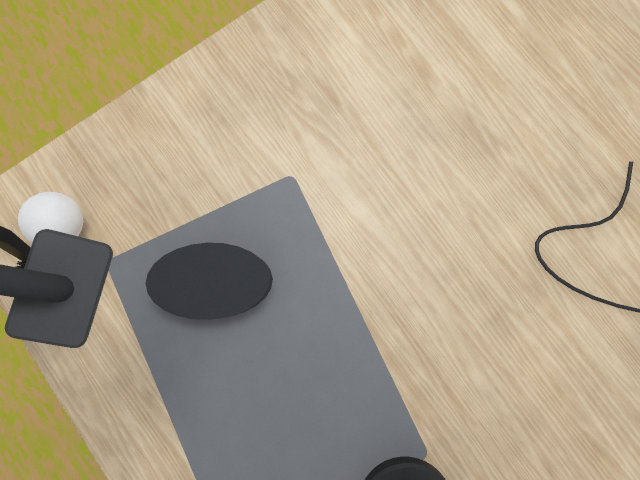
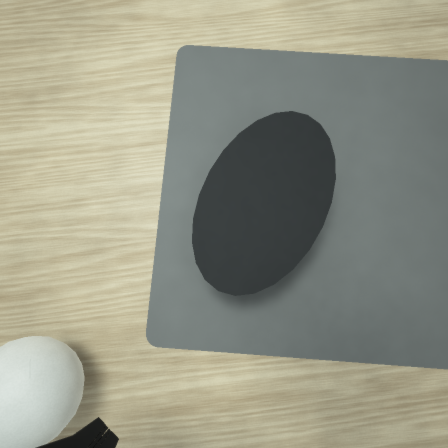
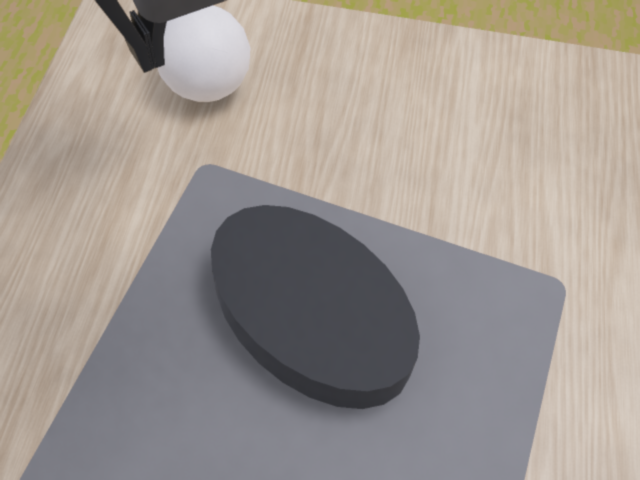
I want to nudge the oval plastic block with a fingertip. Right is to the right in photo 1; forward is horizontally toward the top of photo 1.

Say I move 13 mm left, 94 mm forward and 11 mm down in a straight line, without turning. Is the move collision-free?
Yes.
